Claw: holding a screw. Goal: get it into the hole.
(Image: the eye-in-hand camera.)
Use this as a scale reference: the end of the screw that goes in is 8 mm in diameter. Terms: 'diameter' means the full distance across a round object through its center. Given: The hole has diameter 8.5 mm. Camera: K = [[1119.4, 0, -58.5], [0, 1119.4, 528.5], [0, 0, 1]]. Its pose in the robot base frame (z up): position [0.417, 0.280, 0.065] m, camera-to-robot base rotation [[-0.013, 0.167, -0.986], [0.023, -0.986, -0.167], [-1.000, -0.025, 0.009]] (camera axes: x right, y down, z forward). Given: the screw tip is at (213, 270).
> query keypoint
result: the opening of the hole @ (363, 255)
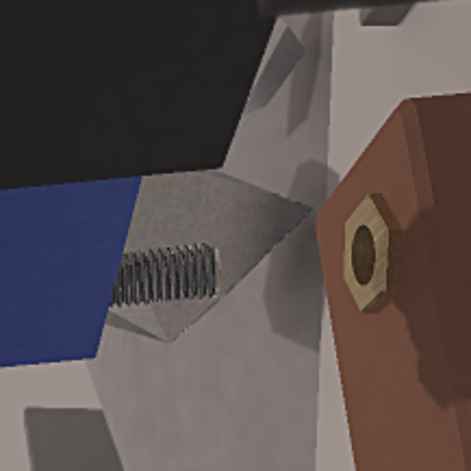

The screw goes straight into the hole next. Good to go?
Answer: Yes. It's lined up and straight, so slide it straight in.
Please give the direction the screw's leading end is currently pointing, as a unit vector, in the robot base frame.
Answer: [-0.04, 0.12, -0.99]
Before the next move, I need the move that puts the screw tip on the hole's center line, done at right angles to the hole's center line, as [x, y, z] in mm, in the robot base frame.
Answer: [0.0, 0.0, 0.0]
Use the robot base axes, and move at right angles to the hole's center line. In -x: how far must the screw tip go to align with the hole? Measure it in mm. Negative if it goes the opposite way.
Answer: 0
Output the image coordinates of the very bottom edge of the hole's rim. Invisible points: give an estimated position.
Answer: (363, 285)
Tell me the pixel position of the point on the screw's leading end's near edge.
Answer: (221, 269)
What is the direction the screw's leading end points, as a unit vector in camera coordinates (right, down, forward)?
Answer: [0.99, -0.10, 0.01]
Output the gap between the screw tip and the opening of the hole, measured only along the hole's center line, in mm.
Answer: 21 mm
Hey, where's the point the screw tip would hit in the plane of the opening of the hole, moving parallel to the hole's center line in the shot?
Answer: (363, 255)
